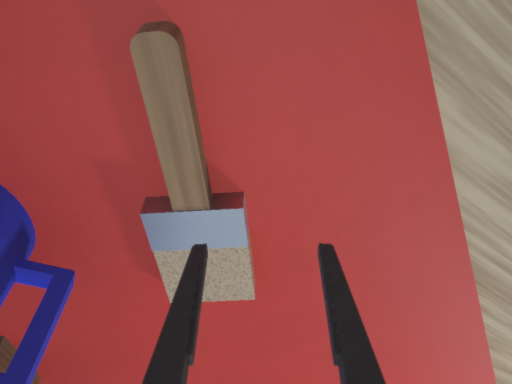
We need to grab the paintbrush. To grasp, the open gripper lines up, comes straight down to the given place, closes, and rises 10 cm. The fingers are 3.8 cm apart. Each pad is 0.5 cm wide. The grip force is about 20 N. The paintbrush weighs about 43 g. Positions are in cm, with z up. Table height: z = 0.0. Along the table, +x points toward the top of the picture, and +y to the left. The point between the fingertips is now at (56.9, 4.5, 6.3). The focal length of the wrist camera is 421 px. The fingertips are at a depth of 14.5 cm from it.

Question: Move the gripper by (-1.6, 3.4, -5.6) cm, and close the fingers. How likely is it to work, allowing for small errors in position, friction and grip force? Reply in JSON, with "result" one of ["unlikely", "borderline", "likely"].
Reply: {"result": "likely"}
